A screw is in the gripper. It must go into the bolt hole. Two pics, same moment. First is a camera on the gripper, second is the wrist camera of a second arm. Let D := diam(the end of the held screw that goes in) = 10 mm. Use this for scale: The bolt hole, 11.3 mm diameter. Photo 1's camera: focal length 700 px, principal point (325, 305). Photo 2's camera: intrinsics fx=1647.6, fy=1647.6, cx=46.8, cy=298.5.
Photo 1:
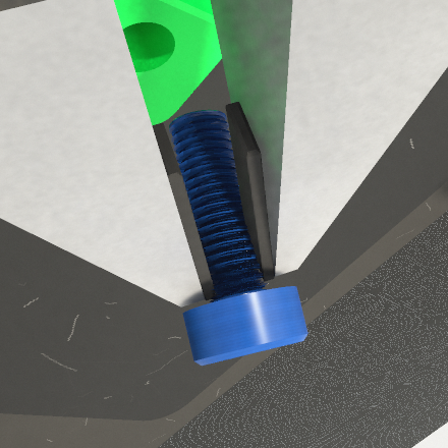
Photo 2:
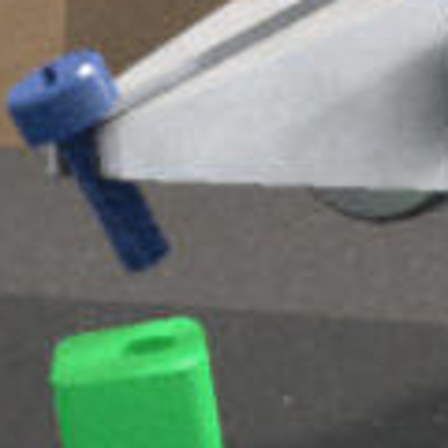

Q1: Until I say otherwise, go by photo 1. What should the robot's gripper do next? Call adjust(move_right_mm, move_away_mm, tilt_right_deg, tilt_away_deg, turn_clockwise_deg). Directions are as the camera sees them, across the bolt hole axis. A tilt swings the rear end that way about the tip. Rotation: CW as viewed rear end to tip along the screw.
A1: adjust(-4.4, -0.8, 6, -19, 0)
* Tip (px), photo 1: (197, 120)
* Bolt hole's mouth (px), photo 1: (143, 48)
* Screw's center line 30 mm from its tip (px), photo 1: (239, 296)
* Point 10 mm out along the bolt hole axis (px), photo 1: (158, 92)
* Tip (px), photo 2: (147, 259)
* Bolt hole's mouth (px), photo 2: (147, 345)
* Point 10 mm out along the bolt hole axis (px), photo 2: (139, 294)
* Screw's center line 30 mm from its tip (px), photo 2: (74, 122)
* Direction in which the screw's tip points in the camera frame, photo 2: [0.46, 0.81, 0.35]
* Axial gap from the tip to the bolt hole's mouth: 17.3 mm
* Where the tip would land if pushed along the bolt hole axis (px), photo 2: (162, 348)
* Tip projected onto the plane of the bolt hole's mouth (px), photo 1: (168, 43)

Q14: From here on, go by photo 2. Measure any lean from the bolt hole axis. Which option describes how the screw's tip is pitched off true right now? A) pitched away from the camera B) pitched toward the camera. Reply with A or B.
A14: A

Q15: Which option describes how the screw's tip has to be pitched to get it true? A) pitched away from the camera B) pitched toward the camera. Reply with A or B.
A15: B
